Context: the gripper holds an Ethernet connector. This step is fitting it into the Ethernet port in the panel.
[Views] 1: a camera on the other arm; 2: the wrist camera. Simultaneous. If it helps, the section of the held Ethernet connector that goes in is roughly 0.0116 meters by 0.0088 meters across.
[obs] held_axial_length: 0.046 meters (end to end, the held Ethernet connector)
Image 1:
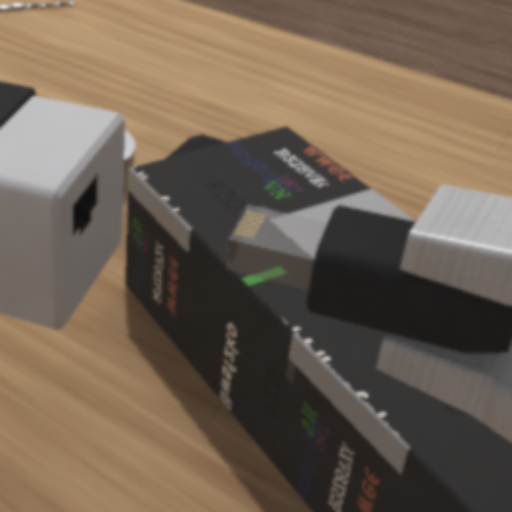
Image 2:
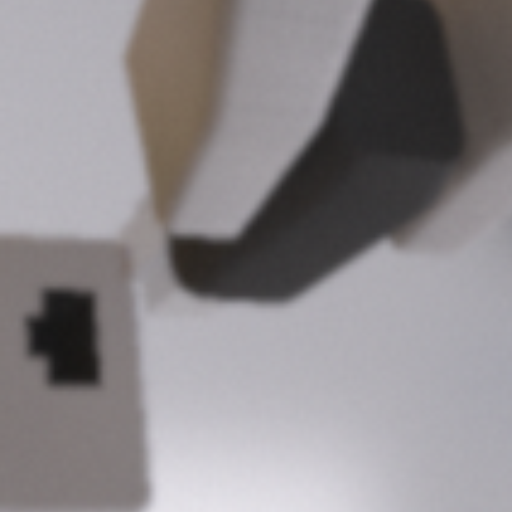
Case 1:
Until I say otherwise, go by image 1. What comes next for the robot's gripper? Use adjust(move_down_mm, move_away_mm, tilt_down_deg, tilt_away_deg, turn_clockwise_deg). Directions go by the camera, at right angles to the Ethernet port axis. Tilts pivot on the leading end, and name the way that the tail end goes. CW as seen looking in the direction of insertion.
adjust(0.7, 0.5, 0, 1, 0)
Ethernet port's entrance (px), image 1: (85, 204)
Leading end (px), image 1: (236, 236)
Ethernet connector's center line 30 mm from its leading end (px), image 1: (411, 278)
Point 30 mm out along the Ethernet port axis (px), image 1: (239, 240)
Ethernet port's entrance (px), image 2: (71, 337)
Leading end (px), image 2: (168, 262)
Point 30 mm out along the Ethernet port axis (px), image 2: (163, 259)
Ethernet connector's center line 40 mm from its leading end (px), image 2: (353, 100)
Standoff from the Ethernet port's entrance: 29 mm
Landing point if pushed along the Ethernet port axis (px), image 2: (78, 337)
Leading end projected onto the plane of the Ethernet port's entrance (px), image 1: (85, 200)
